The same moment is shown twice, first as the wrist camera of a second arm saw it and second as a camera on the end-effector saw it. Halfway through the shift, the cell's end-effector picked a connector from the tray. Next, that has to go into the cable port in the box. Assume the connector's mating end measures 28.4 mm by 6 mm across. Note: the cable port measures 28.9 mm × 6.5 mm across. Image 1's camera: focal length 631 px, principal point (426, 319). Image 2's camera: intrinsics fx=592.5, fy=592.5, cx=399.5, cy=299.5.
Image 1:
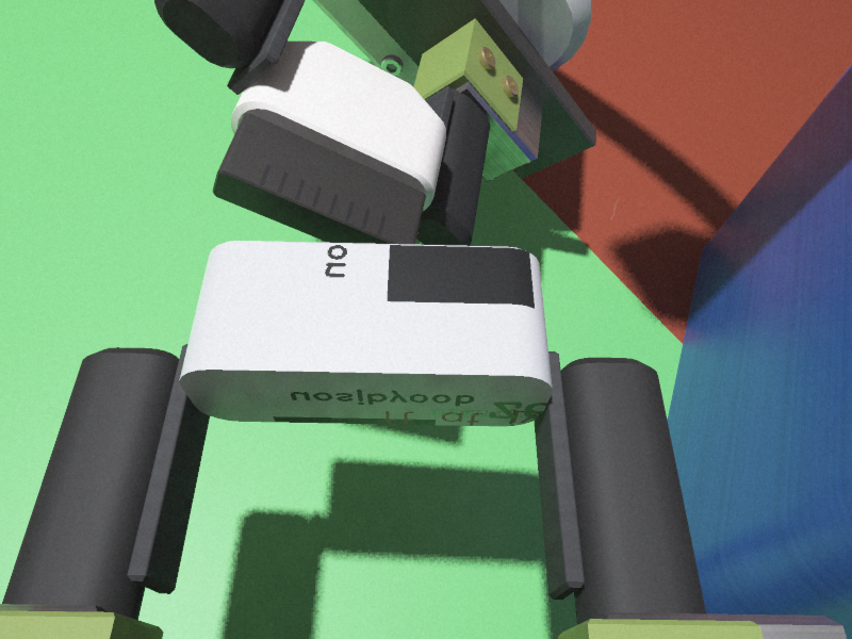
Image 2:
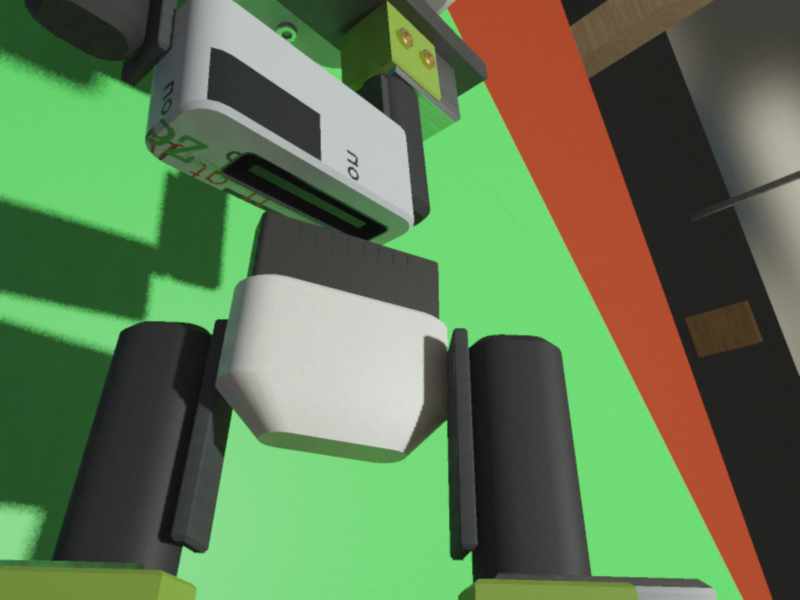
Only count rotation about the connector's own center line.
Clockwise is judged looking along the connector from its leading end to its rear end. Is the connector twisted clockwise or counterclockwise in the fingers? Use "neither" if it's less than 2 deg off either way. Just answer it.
counterclockwise

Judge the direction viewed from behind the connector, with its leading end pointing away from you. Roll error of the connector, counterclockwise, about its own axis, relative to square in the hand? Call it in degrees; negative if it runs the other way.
-23

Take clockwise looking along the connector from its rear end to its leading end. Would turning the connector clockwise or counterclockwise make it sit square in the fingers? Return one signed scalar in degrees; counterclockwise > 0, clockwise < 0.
23

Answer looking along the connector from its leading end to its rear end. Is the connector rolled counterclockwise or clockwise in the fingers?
counterclockwise

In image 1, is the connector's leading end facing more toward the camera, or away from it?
toward
